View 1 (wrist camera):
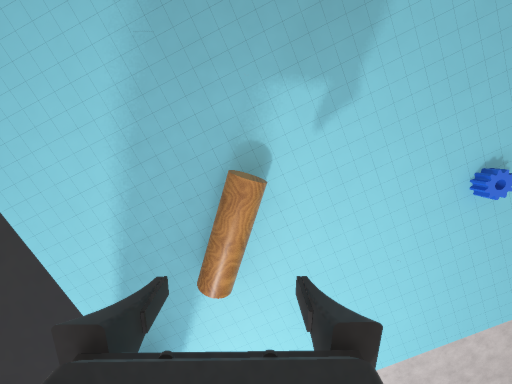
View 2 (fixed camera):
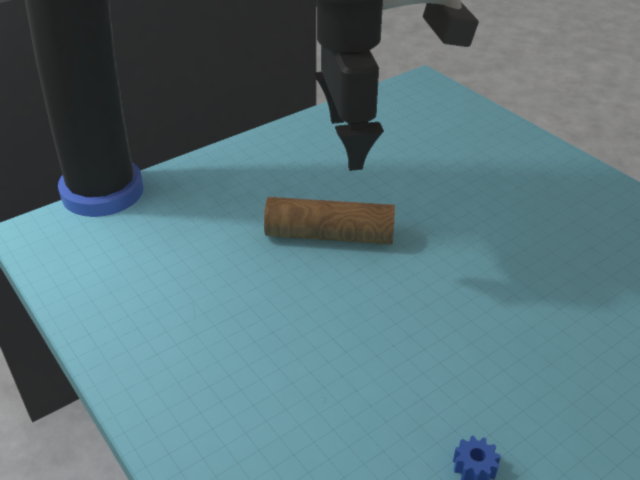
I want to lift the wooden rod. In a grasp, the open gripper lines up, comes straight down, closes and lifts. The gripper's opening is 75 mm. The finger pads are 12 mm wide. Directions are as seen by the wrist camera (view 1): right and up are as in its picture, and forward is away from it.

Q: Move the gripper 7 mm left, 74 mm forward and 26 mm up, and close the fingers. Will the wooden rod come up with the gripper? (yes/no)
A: no

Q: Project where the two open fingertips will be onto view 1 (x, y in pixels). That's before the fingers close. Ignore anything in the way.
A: [194, 222] and [273, 222]
